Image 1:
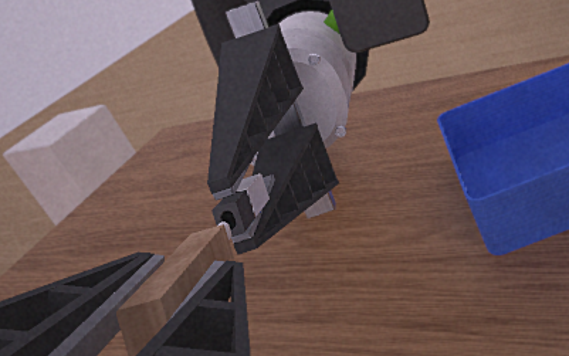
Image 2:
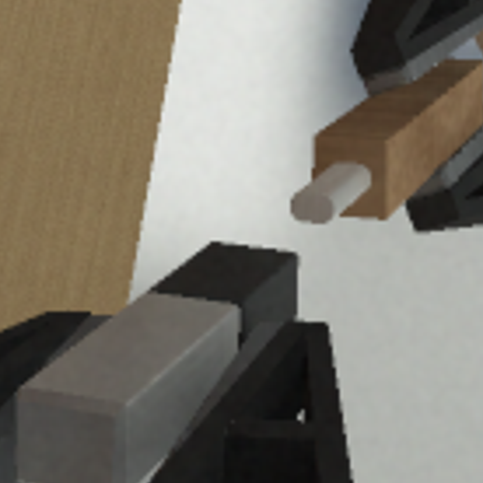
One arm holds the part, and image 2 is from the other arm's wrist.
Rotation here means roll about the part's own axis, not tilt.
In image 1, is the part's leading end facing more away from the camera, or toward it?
away
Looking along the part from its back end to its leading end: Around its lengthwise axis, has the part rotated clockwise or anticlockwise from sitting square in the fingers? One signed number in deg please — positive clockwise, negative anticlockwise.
-22
